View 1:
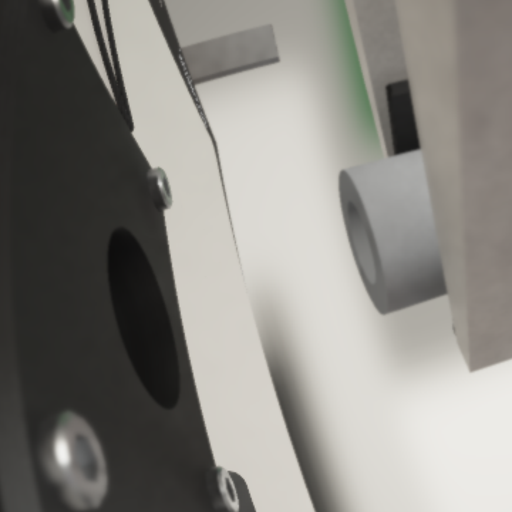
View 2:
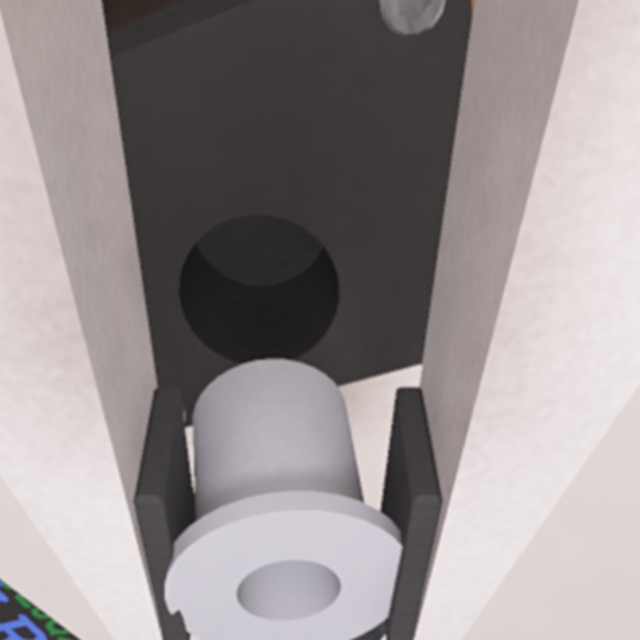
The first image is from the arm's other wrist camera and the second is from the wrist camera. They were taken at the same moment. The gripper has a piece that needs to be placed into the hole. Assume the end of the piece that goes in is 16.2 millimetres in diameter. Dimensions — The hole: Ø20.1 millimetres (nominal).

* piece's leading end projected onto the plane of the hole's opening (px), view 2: (269, 294)
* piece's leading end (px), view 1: (361, 243)
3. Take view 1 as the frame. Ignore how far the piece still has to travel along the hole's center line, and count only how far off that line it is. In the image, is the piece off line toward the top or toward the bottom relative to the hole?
Toward the top
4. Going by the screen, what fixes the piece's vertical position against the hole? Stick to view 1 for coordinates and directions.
Bring it lower
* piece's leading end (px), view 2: (270, 423)
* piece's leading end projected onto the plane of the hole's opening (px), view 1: (144, 307)
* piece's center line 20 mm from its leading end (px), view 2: (287, 577)
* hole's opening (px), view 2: (259, 296)
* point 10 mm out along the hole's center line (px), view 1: (231, 291)
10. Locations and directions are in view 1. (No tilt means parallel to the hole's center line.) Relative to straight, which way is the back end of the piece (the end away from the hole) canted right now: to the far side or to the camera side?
Far side
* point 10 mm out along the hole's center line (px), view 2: (259, 343)
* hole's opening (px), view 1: (145, 317)
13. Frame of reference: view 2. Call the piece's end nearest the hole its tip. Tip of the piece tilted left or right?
Left
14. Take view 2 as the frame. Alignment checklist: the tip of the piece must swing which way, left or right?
right
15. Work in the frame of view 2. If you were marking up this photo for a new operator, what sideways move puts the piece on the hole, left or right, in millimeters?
Left, 1.2 mm
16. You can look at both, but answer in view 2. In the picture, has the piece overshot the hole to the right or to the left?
It has overshot to the right.
